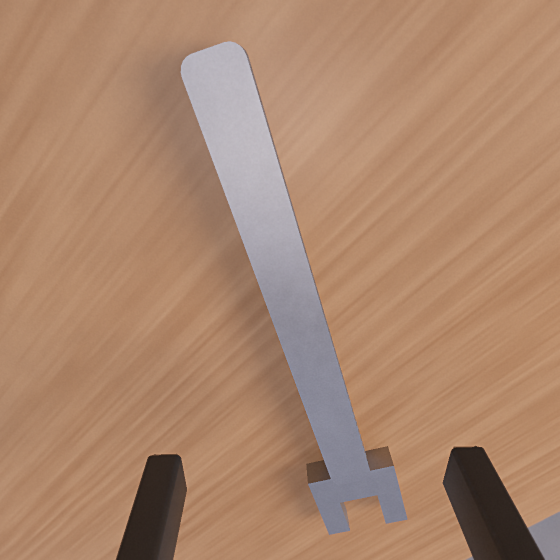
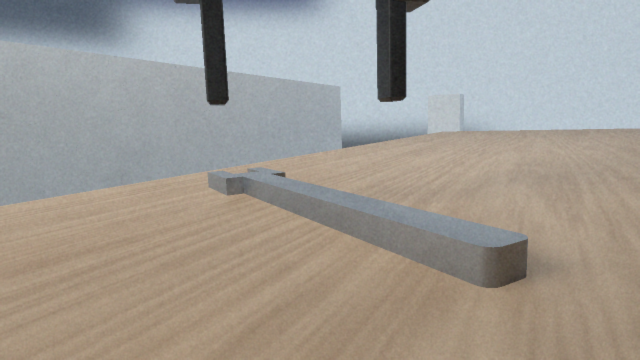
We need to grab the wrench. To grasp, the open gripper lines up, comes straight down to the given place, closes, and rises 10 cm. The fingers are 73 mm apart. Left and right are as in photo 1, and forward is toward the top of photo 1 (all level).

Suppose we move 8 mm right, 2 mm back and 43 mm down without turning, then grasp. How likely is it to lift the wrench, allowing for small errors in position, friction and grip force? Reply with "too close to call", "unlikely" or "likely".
too close to call
